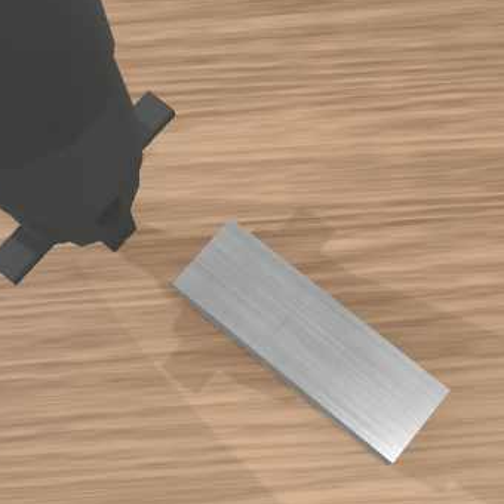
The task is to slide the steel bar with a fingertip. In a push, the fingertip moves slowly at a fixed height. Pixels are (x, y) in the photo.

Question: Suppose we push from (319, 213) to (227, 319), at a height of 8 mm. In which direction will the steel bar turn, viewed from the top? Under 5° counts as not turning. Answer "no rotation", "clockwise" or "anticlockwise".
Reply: anticlockwise
